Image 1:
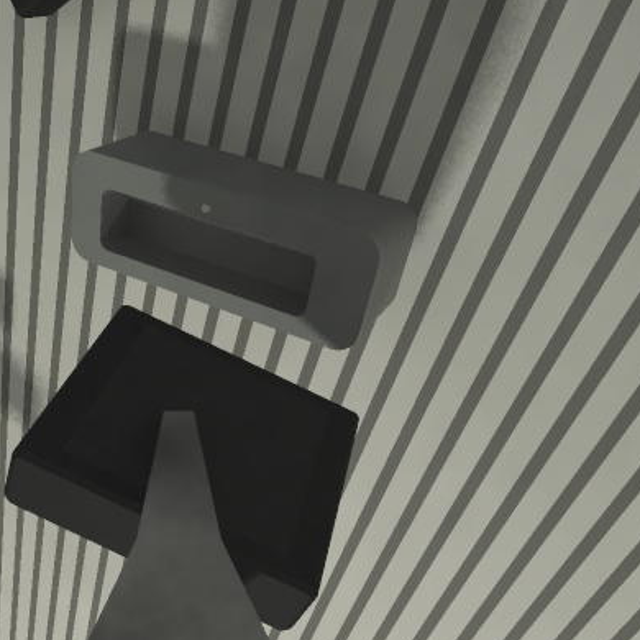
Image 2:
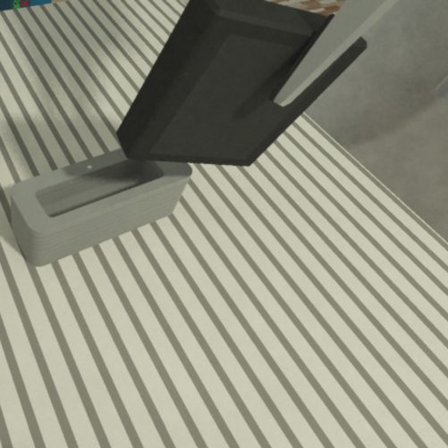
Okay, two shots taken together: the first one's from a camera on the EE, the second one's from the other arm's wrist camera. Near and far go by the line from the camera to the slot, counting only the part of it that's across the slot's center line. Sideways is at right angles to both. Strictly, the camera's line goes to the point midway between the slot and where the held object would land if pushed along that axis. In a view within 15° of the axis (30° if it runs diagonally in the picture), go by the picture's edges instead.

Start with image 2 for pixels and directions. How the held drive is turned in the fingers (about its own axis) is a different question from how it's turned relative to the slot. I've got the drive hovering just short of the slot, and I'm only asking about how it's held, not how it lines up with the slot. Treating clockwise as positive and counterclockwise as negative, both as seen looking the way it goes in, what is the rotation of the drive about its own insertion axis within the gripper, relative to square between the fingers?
22°
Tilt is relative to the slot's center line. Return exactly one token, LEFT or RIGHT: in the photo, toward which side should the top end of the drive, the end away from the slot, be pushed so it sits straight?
LEFT
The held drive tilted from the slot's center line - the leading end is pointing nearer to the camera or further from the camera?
nearer
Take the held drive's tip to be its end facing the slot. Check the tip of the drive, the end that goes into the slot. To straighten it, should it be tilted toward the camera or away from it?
Away from it
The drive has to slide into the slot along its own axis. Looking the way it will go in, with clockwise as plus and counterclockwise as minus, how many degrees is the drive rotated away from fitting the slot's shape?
+14°
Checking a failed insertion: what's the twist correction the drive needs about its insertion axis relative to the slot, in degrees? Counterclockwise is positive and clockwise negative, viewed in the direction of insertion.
14°
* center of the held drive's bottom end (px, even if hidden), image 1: [231, 380]
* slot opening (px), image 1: [200, 251]
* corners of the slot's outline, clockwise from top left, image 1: [102, 186], [318, 255], [303, 319], [99, 247]
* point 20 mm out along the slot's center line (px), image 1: [159, 275]
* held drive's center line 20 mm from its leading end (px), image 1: [208, 430]
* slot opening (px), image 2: [101, 183]
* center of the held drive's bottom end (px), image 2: [184, 151]
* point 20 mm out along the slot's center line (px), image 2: [108, 151]
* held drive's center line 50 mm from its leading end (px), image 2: [274, 35]
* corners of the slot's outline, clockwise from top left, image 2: [32, 192], [146, 152], [166, 175], [49, 219]
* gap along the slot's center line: 25 mm
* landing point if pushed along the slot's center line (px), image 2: [166, 191]
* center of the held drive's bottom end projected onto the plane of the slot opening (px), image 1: [275, 341]
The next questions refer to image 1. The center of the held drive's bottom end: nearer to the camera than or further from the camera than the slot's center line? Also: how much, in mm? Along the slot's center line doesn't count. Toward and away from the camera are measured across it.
nearer, 4 mm
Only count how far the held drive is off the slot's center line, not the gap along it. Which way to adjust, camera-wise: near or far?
Far.
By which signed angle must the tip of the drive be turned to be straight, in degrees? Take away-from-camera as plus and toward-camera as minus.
-5°
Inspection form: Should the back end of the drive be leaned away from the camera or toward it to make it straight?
The back end should be leaned 5° away from the camera.
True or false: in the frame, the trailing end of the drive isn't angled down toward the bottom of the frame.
False
